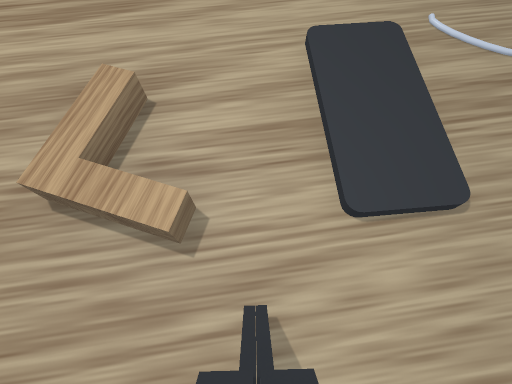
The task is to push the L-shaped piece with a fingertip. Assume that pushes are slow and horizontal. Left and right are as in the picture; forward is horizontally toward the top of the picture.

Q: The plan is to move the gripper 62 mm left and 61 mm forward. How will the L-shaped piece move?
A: It slides along with almost no turn.
